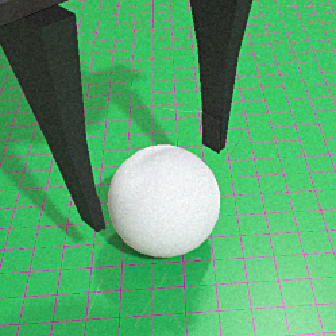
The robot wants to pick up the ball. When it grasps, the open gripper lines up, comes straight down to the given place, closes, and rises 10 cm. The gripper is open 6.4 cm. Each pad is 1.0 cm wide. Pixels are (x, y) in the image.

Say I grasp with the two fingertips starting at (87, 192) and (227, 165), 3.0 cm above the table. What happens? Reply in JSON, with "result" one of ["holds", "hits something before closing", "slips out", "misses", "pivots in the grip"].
{"result": "holds"}
